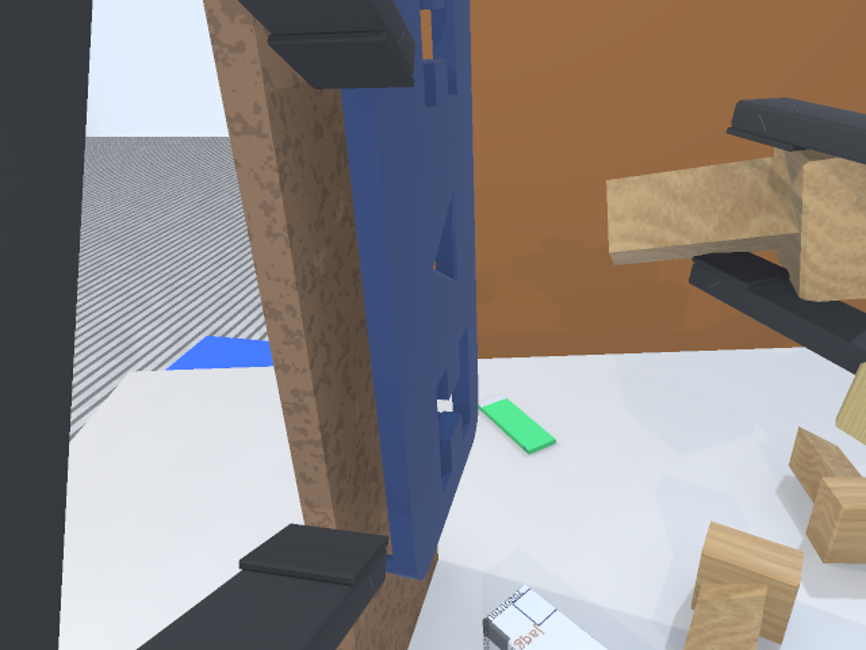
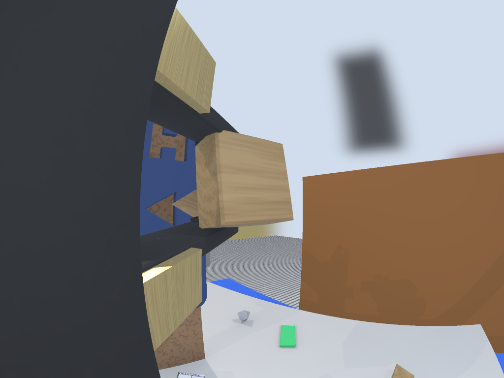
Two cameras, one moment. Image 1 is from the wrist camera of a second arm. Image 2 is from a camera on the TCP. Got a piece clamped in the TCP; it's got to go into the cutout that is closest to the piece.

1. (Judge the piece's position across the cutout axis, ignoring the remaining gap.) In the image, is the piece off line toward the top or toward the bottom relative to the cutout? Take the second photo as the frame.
Toward the top
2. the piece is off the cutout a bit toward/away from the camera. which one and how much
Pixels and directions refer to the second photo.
away, 6.4 mm
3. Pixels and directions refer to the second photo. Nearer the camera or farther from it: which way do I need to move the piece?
Nearer the camera.
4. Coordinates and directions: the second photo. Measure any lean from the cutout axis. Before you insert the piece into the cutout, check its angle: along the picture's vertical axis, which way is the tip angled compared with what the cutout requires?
Down
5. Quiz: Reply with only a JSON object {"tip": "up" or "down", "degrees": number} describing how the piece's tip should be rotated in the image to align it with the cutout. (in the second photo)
{"tip": "up", "degrees": 9}
